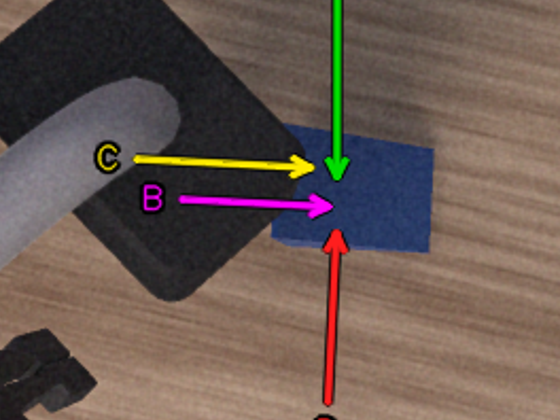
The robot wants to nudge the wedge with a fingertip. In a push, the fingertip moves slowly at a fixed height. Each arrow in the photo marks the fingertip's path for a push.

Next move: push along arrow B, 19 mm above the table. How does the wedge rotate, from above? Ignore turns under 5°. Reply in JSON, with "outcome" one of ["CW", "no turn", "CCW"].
{"outcome": "CCW"}

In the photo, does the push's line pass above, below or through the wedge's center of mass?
Below it

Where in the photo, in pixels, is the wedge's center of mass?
[336, 192]

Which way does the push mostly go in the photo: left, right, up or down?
right

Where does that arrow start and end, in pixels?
From [182, 199] to [328, 206]
